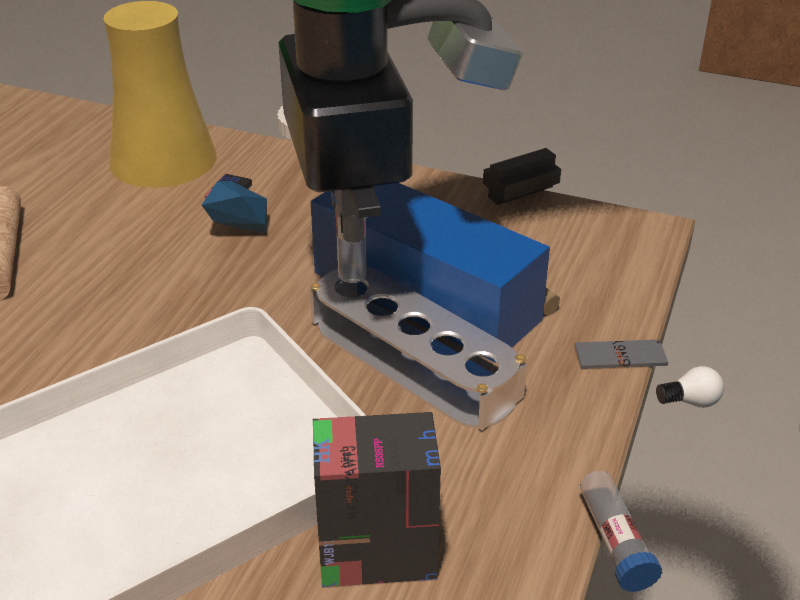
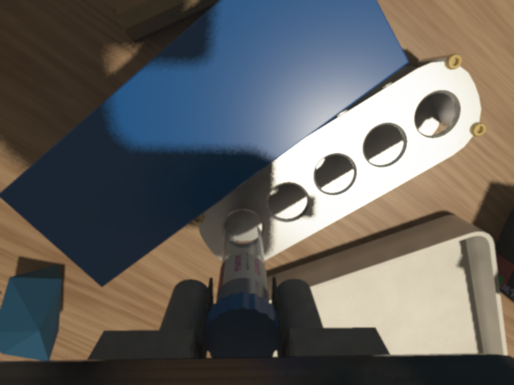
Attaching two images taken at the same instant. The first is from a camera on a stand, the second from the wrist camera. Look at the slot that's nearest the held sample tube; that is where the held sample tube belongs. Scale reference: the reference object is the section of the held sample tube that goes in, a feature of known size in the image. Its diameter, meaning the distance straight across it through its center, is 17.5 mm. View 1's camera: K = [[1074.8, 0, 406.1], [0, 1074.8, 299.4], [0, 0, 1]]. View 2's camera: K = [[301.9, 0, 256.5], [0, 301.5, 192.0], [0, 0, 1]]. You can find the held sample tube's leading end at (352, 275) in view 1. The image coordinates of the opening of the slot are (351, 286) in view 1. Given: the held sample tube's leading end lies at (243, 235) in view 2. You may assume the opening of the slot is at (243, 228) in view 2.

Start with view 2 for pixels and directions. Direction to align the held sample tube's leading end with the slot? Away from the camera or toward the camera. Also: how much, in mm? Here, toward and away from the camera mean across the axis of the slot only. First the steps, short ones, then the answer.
View 2: tip at (243, 235), slot at (243, 228)
View 1: tip at (352, 275), slot at (351, 286)
Let g be the gap along the axis, d the offset away from view 2's camera, and s the offset to the right in view 2
s ≈ 0.2 mm
In view 2 it looks 3.1 mm out along the axis: 0.44 g + 0.9 d = 3.1
In view 1 it looks 6.8 mm out along the axis: 0.8 g - 0.1 d - 0.59 s = 6.8
Solving: g = 8.6 mm, d = -0.7 mm
Final answer: Away, 0.7 mm
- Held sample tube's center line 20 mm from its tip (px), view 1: (351, 248)
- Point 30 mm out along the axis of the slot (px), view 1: (350, 247)
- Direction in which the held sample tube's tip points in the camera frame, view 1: [0.00, 0.79, 0.61]
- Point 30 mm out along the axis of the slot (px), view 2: (242, 260)
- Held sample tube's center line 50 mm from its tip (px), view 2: (242, 306)
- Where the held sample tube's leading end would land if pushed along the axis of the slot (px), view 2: (243, 227)
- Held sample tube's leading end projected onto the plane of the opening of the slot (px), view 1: (352, 286)
